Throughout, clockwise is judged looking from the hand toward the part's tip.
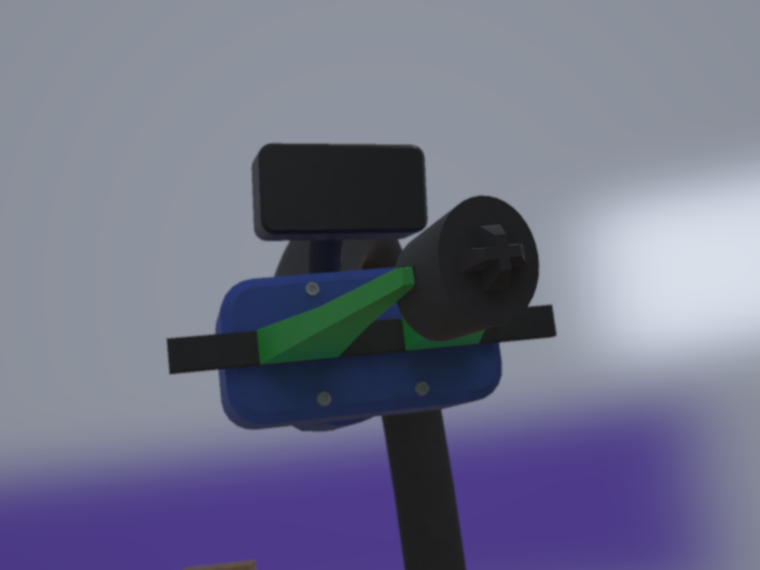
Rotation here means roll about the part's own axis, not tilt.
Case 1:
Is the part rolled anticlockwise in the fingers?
no
